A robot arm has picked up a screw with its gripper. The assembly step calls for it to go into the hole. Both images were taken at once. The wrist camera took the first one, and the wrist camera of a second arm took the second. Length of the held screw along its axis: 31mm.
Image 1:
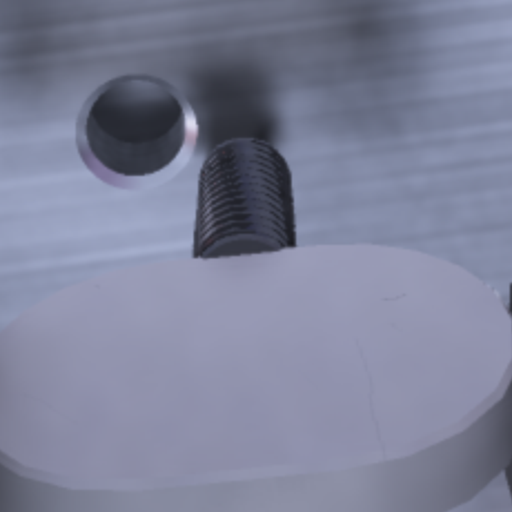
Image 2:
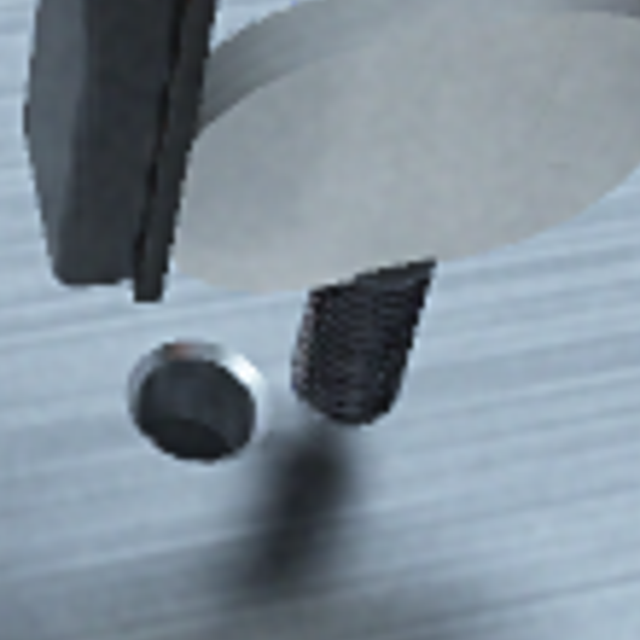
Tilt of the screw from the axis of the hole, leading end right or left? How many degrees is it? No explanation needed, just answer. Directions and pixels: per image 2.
right, 3°

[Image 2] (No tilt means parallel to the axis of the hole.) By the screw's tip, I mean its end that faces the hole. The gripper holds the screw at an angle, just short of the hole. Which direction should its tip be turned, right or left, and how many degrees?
Left, 3 degrees

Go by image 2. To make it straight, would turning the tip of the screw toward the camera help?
Yes

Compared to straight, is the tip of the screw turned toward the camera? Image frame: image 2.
No

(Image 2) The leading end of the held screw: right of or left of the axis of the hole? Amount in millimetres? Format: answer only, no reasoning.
right, 6.9 mm

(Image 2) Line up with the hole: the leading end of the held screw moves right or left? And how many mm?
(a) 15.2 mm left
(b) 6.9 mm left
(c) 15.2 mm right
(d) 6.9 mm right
b
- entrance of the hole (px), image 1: [136, 132]
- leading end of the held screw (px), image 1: [244, 179]
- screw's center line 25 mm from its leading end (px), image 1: [244, 425]
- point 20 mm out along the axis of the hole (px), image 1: [132, 284]
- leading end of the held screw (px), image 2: [343, 381]
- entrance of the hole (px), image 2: [199, 401]
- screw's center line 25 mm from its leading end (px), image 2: [424, 81]
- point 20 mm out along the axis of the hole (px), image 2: [270, 160]
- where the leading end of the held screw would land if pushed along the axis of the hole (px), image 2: [330, 421]
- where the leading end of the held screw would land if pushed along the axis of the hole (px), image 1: [241, 156]
